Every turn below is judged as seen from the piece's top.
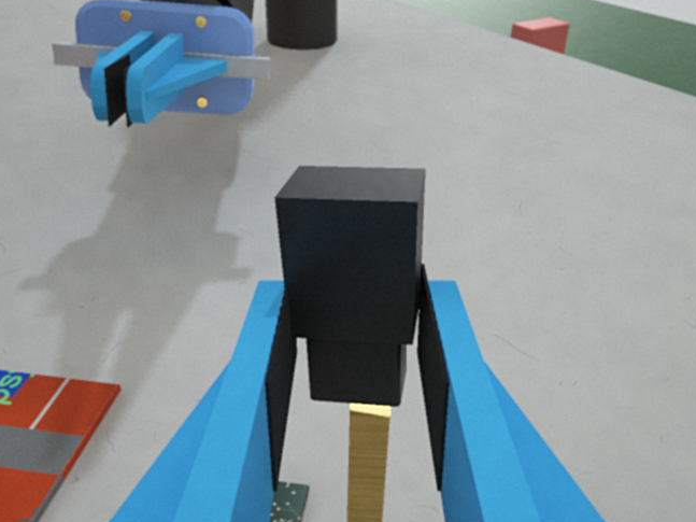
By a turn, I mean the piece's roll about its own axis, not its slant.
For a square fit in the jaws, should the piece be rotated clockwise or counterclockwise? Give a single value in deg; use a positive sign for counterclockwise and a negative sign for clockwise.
9

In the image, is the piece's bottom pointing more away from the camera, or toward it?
Away
